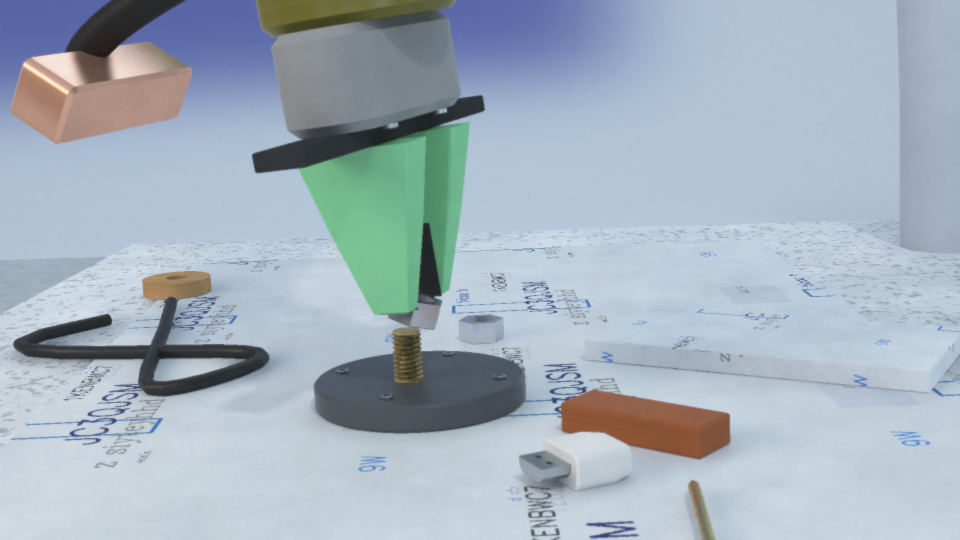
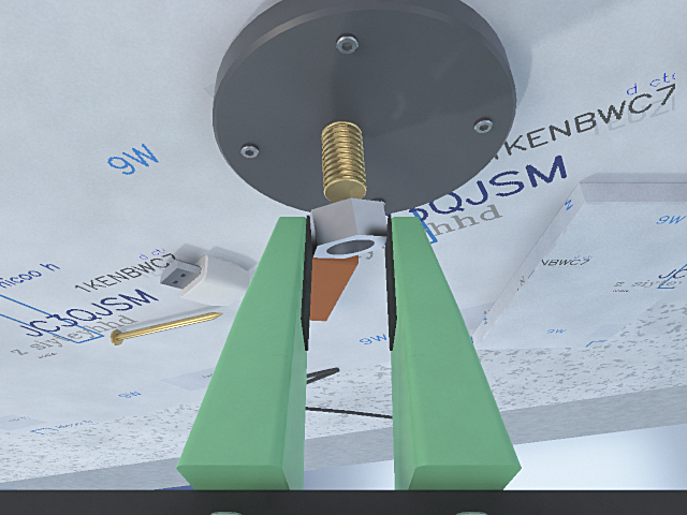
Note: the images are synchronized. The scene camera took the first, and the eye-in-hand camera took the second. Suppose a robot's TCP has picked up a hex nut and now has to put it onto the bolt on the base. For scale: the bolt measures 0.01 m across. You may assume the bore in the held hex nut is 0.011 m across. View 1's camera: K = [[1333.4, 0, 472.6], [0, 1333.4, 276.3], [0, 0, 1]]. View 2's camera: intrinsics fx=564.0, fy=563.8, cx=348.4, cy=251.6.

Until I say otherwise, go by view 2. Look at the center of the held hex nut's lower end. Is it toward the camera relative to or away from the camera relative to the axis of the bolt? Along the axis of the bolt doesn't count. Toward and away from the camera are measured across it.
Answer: away
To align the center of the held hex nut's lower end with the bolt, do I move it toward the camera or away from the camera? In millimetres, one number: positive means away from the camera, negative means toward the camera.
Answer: -2.7
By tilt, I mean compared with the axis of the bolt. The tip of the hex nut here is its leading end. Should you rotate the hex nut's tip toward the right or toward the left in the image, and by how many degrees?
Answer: Toward the right, 7°
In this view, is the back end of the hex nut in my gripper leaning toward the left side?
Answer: No
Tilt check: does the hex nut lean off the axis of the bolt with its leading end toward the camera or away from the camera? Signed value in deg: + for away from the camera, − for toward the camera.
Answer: -15
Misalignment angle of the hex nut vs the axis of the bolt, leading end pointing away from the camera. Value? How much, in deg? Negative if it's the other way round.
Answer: -15
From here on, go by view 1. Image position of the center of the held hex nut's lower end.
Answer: (412, 321)
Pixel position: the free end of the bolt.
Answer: (406, 330)
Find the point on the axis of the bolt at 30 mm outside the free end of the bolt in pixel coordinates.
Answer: (401, 242)
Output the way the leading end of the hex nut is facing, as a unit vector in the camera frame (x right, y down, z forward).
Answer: [-0.25, 0.95, 0.18]
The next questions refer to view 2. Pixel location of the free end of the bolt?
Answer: (345, 192)
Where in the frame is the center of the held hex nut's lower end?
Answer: (344, 211)
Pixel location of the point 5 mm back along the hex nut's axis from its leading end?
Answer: (347, 232)
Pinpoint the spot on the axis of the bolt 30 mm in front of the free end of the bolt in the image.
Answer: (352, 315)
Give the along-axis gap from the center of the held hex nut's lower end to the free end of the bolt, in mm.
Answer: 3.3 mm
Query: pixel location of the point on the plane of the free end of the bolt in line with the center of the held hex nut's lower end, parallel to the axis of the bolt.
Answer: (343, 199)
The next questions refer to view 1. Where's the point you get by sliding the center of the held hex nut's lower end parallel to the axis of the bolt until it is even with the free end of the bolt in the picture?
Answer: (412, 330)
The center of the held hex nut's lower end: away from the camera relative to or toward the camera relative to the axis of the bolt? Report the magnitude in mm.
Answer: toward, 1.7 mm
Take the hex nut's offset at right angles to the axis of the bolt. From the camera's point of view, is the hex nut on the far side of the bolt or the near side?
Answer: The near side
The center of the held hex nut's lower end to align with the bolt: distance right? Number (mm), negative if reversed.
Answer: -2.2
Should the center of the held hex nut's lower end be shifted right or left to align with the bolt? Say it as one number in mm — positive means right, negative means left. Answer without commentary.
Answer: -2.2
